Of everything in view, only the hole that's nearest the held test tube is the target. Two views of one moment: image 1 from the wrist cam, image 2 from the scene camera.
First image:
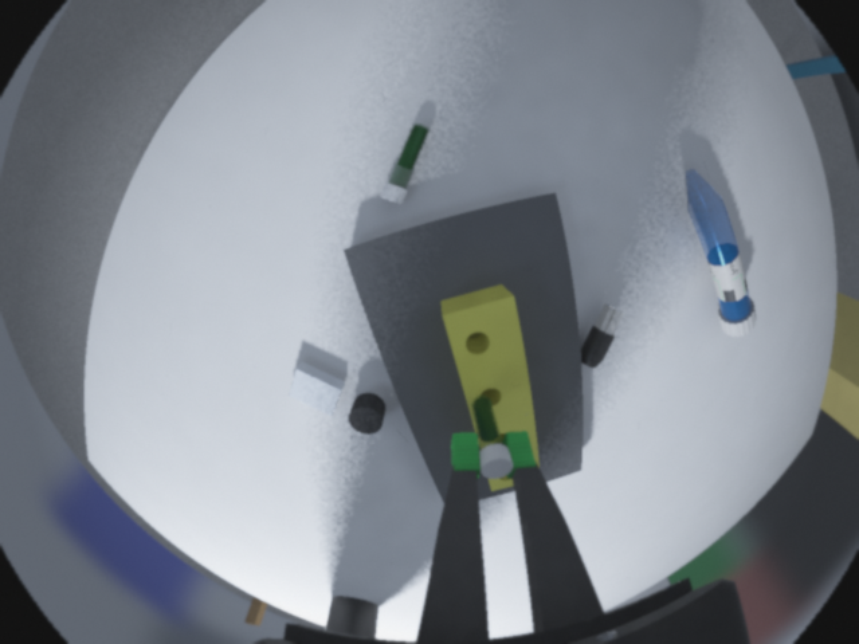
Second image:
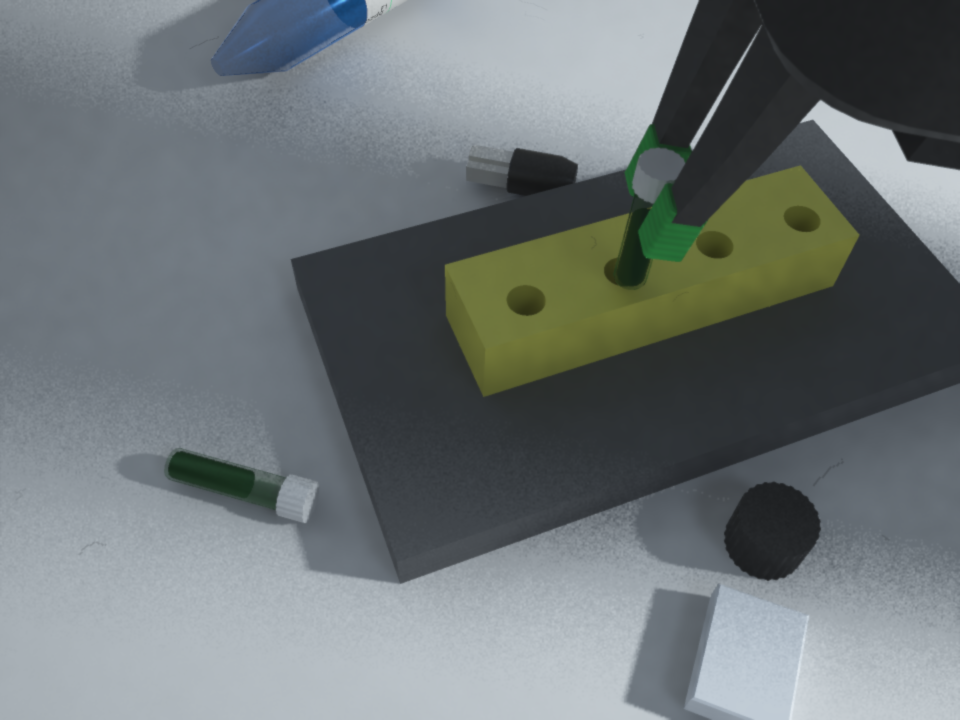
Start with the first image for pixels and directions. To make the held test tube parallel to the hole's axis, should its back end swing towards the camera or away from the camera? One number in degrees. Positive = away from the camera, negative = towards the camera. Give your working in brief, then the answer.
If it were straight, the held test tube would be seen about 36° from end-on
It's seen about 38° from end-on
Its back end leans 38 - 36 = 2° away from the camera, so its leading end points towards the camera
So: -2
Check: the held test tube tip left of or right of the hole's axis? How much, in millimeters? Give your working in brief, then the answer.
Leading end at (480, 402), hole at (490, 397)
Gap along the axis ≈ 3.0 mm
Pushed straight in, it lands at (480, 398)
Its miss has a component of 10.5 px left
Scale that way ≈ 2.12 px/mm
Offset = 10.5 / 2.12 = 5.0 mm
So: 5.0 mm left
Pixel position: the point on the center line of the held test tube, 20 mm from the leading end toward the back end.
(488, 430)
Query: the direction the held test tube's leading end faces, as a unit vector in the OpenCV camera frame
[-0.01, -0.36, 0.93]
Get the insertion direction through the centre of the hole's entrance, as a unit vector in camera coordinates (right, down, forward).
[0.00, -0.33, 0.95]
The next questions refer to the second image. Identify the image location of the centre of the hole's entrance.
(622, 271)
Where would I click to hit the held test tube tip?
(629, 278)
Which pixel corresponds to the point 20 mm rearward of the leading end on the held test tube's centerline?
(644, 226)
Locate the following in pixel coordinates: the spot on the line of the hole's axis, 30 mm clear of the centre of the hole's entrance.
(640, 193)
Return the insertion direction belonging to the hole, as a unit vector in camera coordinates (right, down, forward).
[-0.02, 0.58, 0.81]
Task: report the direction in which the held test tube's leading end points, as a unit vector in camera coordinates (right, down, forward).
[-0.06, 0.59, 0.80]
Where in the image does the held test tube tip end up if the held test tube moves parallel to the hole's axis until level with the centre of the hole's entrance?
(627, 285)
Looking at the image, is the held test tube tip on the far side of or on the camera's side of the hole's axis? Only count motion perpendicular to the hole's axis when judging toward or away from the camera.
camera's side
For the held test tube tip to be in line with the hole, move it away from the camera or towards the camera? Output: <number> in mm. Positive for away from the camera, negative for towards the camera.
+4.6
